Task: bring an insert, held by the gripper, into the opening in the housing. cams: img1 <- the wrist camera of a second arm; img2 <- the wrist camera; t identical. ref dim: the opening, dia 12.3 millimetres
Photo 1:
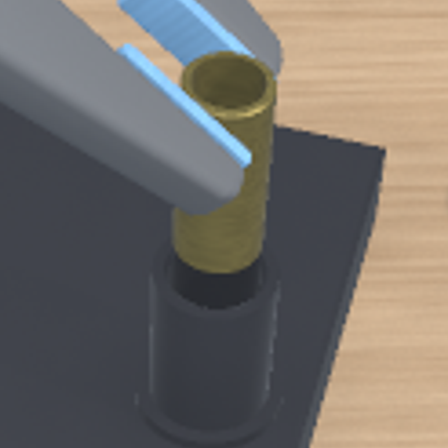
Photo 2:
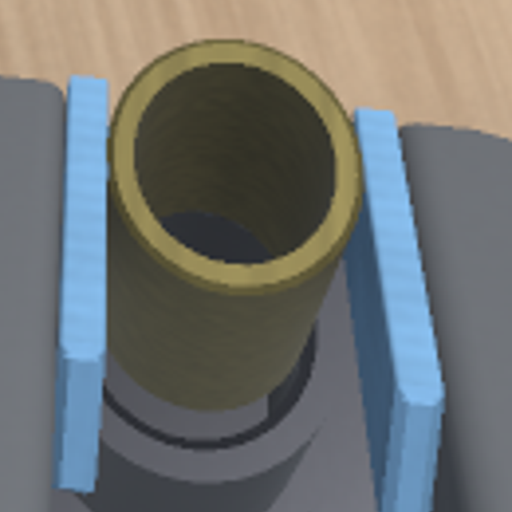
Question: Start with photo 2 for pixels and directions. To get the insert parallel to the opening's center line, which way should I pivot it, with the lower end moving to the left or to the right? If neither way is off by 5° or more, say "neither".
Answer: neither
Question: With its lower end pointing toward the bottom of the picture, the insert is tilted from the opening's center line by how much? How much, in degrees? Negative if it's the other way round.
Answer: 0
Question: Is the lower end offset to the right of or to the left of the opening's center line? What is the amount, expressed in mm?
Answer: 0 mm
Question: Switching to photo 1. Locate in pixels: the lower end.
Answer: (217, 239)
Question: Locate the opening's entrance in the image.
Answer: (216, 270)
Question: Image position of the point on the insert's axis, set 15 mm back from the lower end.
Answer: (223, 154)
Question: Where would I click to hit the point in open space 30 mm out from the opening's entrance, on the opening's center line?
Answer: (227, 99)
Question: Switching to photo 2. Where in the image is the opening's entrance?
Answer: (193, 320)
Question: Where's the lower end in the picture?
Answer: (200, 297)
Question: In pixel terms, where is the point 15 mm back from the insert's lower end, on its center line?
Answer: (218, 226)
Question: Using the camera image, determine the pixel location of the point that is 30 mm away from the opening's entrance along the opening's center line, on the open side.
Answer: (236, 176)
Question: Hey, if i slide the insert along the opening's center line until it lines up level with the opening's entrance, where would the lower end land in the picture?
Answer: (193, 321)
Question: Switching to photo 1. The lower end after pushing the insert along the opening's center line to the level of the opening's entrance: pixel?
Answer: (215, 270)
